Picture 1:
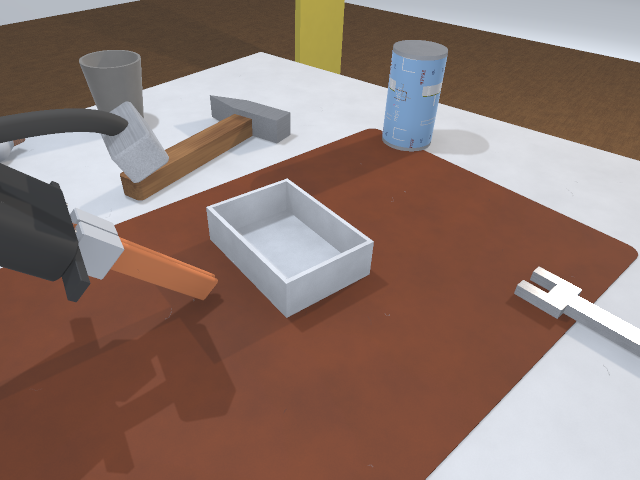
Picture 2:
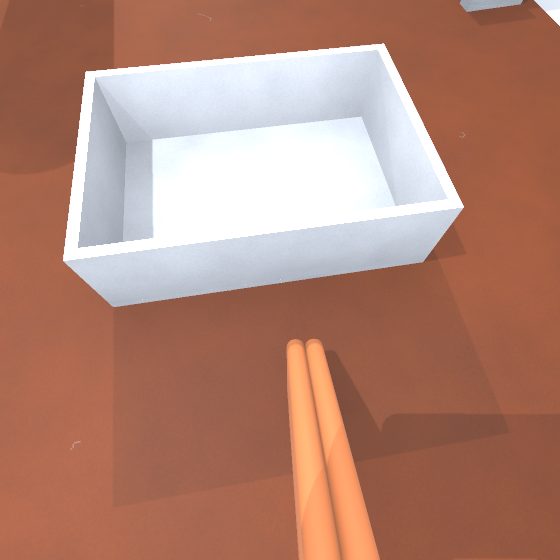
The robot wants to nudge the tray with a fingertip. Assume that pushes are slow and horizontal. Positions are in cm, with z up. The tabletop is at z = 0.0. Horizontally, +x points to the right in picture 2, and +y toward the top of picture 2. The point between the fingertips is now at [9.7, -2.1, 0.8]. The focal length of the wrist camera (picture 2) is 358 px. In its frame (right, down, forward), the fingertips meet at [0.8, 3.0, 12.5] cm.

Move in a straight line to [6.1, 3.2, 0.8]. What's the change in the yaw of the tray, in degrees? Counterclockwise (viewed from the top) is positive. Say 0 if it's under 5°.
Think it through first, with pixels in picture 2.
The push goes from [304, 365] to [211, 236].
In picture 2, it goes mostly up.
The center of mass is at [256, 177]. Projected to the push's height, it's at [257, 184].
The push's line passes left of the center of mass.
Pushing up, left of the center of mass, turns it clockwise.
Answer: -18

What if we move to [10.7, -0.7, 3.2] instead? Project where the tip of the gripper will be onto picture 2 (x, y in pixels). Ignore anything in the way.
[340, 303]

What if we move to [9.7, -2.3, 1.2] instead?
[303, 369]

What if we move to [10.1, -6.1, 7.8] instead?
[376, 554]

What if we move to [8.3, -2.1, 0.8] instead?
[263, 365]

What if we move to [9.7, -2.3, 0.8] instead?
[304, 372]

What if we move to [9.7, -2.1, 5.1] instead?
[315, 324]
